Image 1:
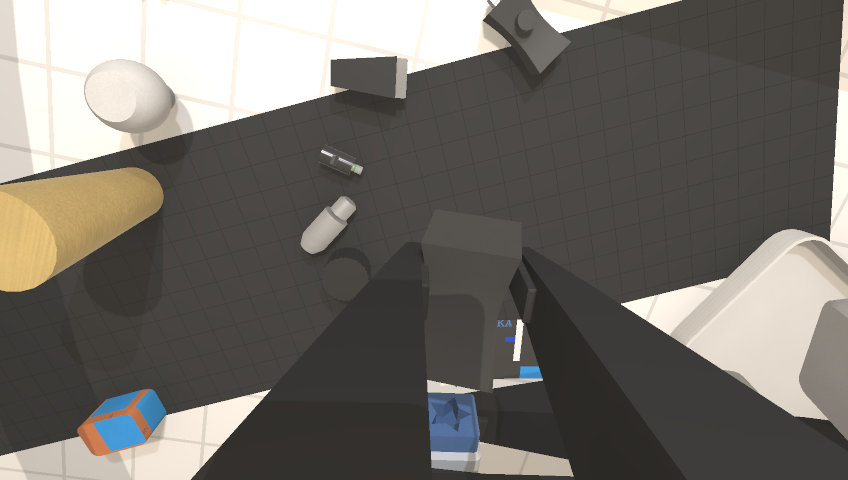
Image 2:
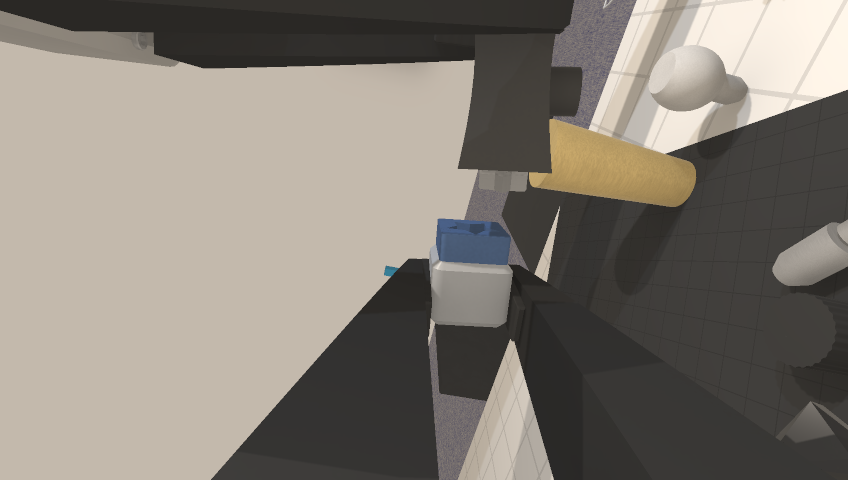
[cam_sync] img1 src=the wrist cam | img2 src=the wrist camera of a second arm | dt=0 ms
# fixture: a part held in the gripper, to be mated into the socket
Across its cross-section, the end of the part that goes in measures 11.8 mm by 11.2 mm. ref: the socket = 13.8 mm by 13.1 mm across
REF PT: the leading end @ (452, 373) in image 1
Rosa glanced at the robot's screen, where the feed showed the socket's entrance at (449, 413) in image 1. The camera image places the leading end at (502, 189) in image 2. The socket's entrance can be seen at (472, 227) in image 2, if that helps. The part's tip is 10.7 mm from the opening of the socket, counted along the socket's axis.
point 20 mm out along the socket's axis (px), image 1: (455, 365)
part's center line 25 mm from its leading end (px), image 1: (462, 311)
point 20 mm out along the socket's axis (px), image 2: (480, 150)
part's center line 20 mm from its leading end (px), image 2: (508, 107)
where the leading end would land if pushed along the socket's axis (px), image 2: (497, 229)
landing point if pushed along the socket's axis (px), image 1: (449, 397)
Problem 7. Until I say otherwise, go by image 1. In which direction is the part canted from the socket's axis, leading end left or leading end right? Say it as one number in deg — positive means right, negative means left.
-1
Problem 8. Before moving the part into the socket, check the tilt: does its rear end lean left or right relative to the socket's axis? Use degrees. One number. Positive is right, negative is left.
1
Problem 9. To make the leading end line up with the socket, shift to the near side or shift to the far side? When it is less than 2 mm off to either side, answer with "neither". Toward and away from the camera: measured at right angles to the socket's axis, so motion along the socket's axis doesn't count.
near side
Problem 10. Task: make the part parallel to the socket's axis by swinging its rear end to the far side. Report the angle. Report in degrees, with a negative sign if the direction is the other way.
2
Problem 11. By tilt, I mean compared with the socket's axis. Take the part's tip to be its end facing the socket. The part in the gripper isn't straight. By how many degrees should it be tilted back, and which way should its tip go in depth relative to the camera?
2°, tip toward the camera
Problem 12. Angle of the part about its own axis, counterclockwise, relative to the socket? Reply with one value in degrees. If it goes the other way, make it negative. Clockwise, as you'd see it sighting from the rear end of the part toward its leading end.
-12
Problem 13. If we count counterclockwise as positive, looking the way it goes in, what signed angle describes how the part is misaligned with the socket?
-12°
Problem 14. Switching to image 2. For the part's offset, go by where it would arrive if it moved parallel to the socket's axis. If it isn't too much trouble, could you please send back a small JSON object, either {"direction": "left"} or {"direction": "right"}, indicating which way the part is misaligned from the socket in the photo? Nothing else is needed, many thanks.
{"direction": "right"}
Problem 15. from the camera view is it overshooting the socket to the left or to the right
to the right
